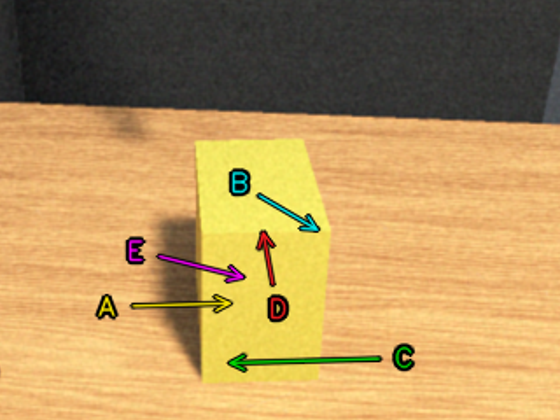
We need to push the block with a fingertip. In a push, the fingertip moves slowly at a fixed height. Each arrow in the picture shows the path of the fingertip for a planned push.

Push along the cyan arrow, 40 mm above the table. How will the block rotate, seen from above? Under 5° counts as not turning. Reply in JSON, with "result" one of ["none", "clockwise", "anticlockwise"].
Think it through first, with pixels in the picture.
The push goes from (259, 195) to (316, 229).
In the picture, it goes mostly right.
The center of mass is at (254, 256).
The push's line passes above the center of mass.
Pushing right, above the center of mass, turns it clockwise.
Answer: {"result": "clockwise"}
